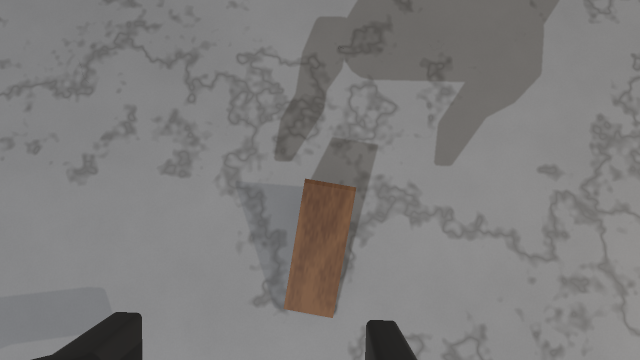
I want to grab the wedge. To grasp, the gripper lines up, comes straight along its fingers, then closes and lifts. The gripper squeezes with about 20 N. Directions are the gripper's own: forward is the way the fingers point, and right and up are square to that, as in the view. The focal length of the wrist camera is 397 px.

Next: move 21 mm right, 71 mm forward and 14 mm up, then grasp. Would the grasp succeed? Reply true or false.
true
